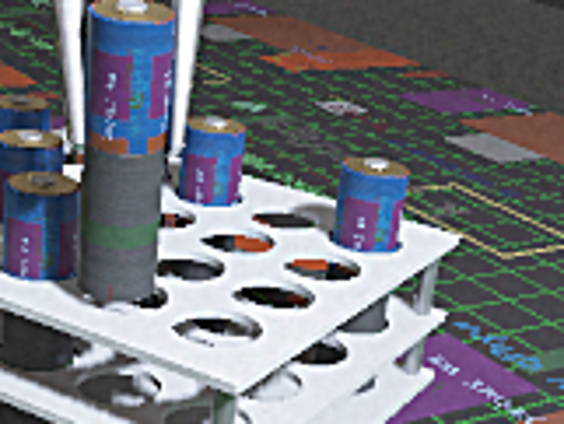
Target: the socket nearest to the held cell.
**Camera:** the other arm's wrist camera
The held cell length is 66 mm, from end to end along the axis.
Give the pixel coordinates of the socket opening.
x=124, y=294

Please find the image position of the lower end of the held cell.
x=116, y=285

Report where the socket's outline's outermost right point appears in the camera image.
x=168, y=297

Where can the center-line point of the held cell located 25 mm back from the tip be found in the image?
x=121, y=187

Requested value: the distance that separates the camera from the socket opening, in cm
29.1 cm

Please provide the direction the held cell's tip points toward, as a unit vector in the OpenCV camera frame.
[-0.09, 0.87, 0.49]

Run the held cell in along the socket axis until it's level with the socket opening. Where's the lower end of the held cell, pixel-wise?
x=115, y=298

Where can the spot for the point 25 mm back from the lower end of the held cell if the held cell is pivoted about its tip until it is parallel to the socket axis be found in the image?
x=122, y=183

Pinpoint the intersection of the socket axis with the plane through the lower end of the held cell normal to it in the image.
x=125, y=282

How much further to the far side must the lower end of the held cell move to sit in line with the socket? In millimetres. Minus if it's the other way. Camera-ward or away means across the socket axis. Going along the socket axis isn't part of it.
2.3

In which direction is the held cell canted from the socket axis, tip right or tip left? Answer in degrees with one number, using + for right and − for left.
0

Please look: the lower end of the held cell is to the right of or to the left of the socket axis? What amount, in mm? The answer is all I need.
2.2 mm left

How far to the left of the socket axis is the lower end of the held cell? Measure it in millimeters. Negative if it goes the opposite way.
2.2

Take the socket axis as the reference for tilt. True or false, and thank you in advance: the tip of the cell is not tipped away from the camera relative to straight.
False
